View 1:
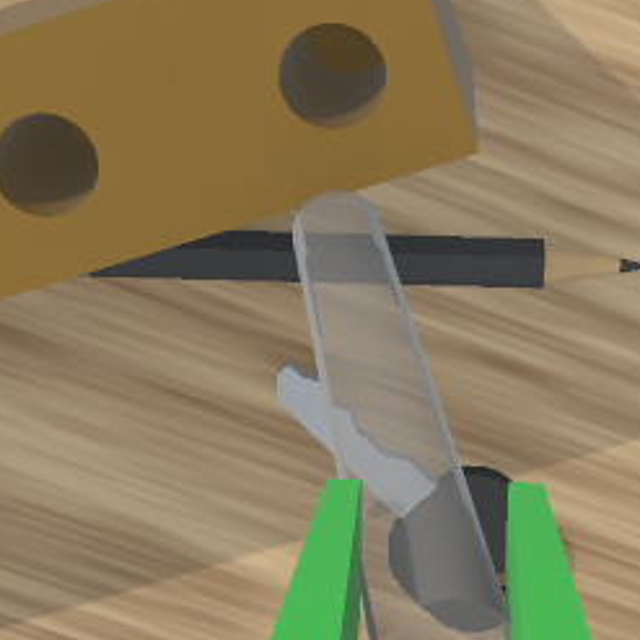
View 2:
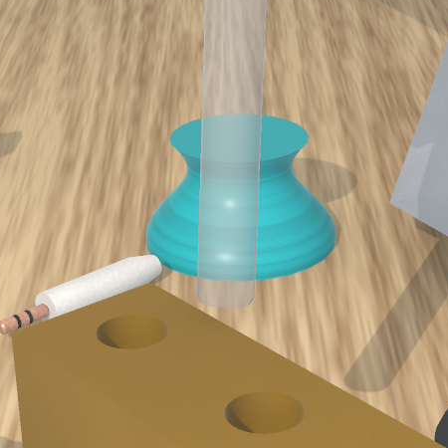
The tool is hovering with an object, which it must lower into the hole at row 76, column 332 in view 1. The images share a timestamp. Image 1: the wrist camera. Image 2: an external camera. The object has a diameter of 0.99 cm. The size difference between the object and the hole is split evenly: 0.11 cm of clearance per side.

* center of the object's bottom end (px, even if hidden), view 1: [335, 227]
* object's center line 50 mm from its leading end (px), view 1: [396, 461]
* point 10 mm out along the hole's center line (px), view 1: [325, 93]
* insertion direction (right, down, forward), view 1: [-0.01, -0.19, 0.98]
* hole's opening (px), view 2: [132, 331]
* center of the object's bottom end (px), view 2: [225, 301]
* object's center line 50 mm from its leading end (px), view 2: [235, 5]
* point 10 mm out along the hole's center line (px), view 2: [129, 278]
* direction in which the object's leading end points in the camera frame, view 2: [-0.04, 0.97, 0.24]
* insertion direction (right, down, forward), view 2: [0.01, 0.90, 0.43]
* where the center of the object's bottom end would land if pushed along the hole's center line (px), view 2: [225, 311]
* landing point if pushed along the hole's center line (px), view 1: [336, 222]
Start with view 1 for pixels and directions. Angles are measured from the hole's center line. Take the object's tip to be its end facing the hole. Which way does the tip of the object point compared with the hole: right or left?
Left
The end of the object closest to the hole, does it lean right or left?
It leans left.
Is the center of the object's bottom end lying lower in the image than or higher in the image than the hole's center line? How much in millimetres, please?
lower, 17 mm
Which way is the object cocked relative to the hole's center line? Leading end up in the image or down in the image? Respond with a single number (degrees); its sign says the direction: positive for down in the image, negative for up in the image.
-7
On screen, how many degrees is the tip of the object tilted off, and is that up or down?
7°, up
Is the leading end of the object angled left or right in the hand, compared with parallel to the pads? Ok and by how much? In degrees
left, 10 degrees
